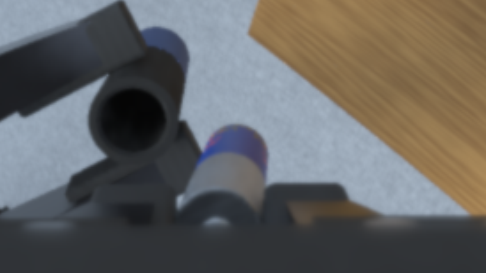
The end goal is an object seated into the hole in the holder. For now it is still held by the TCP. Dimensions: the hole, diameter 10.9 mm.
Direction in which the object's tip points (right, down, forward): [0.05, -0.30, 0.95]
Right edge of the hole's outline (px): (165, 125)
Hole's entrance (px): (133, 121)
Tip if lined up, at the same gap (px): (132, 123)
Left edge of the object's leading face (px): (206, 150)
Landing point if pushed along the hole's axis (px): (236, 153)
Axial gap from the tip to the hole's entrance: 1.1 mm
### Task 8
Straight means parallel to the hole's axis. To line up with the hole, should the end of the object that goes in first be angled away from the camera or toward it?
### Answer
toward
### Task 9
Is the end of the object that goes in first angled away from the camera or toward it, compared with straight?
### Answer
away
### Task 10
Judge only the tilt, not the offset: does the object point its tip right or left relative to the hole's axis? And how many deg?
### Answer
5° right
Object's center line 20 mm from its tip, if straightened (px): (239, 194)
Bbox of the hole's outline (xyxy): [100, 89, 166, 153]
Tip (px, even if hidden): (236, 154)
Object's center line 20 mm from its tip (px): (229, 183)
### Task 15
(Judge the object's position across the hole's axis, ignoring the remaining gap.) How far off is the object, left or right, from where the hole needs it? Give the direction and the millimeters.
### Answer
17.6 mm right
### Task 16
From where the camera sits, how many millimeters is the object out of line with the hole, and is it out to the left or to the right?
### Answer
17.6 mm, to the right
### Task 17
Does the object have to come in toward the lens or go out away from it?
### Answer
in
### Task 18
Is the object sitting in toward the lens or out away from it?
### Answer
out
